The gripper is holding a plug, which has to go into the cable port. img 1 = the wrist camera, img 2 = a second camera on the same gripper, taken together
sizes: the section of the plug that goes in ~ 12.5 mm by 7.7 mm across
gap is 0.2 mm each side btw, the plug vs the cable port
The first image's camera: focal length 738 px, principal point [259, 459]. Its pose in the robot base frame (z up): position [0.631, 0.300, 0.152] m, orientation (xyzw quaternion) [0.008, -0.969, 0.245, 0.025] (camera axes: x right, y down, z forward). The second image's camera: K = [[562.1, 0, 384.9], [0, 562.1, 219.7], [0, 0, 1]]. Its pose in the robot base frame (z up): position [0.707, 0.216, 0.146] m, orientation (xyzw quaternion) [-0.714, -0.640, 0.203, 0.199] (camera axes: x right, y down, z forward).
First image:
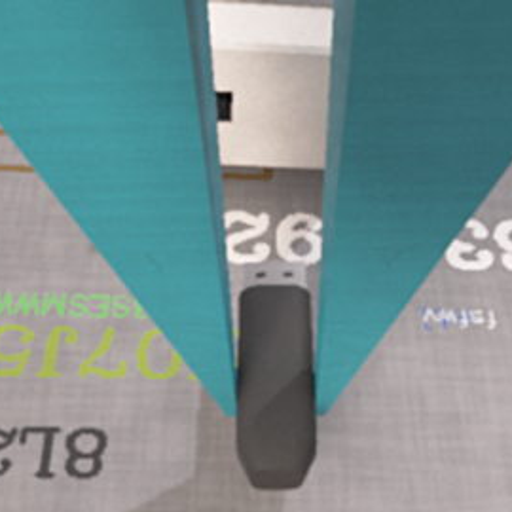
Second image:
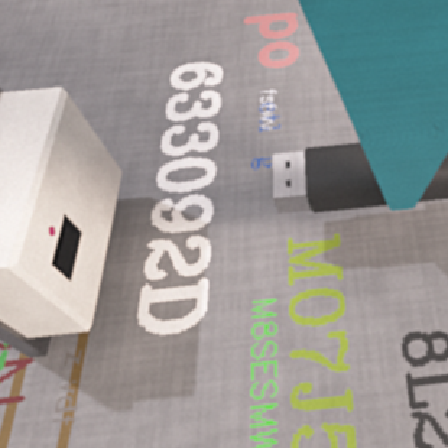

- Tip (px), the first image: [274, 273]
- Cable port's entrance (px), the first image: [204, 106]
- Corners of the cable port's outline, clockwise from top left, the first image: [175, 88], [233, 91], [232, 122], [177, 120]
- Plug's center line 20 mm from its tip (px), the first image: [275, 351]
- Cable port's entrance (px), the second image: [67, 247]
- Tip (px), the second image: [275, 184]
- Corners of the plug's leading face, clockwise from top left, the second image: [271, 154], [277, 171], [278, 213], [271, 198]
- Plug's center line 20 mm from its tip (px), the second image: [356, 175]
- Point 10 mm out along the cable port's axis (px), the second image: [113, 243]
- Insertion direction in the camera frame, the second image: [-0.99, 0.10, -0.02]
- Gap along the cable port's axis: 44.3 mm
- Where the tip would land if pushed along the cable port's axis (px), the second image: [93, 202]
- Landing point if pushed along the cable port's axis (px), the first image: [273, 130]
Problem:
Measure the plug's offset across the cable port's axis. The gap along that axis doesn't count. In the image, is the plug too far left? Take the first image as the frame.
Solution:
No
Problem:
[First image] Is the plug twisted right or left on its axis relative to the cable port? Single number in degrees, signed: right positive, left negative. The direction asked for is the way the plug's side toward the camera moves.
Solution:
-5
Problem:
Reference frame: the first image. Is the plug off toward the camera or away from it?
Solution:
away
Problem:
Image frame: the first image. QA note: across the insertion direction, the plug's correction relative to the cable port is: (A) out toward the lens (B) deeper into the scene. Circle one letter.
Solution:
A
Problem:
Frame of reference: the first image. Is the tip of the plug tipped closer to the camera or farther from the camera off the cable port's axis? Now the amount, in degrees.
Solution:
0°
